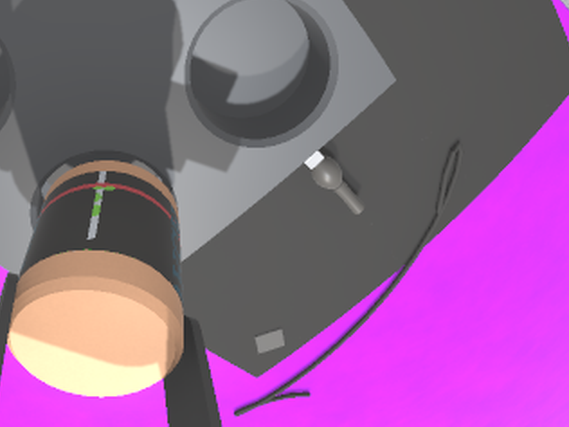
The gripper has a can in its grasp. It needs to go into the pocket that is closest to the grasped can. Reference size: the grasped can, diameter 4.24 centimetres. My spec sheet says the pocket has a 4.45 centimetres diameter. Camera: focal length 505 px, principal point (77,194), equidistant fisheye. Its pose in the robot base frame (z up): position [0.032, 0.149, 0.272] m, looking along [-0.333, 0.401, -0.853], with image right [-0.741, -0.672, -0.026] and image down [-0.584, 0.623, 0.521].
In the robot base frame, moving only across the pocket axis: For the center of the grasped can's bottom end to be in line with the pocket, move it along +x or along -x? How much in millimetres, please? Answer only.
1 mm -x
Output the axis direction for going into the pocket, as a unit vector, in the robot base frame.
[0.00, 0.00, -1.00]
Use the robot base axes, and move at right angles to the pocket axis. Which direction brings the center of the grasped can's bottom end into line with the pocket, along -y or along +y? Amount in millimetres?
4 mm +y
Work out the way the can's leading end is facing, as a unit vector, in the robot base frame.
[-0.06, -0.09, -0.99]
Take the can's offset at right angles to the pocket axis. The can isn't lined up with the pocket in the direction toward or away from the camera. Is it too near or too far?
Too near
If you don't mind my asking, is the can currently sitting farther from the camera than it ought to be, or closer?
closer
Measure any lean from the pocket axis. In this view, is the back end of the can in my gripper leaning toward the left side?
Yes
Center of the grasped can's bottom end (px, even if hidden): (110,217)
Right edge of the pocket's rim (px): (171,214)
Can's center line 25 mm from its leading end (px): (103,270)
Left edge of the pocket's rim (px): (36,219)
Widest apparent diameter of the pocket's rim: 136 px
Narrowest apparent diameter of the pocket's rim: 112 px
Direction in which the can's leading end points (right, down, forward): [0.13, -0.54, 0.83]
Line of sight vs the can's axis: 35°
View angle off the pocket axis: 34°
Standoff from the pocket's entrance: 6 mm
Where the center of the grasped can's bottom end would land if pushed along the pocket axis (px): (109,206)
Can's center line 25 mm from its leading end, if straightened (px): (112,268)
